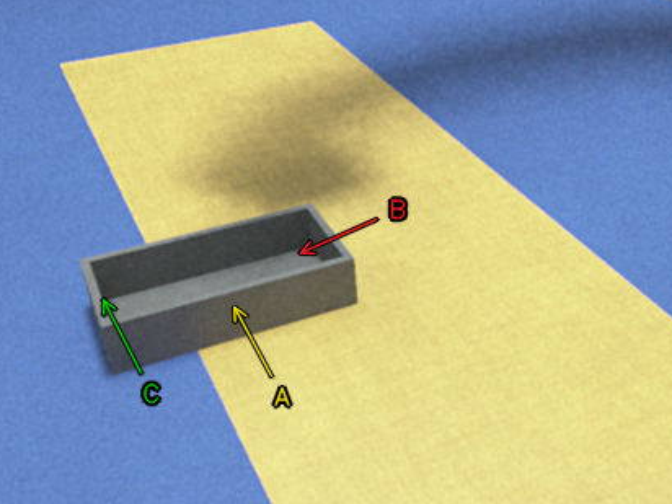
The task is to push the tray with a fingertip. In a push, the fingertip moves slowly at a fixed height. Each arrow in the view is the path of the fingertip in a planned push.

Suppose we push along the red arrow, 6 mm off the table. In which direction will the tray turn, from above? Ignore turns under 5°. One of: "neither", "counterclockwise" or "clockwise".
neither
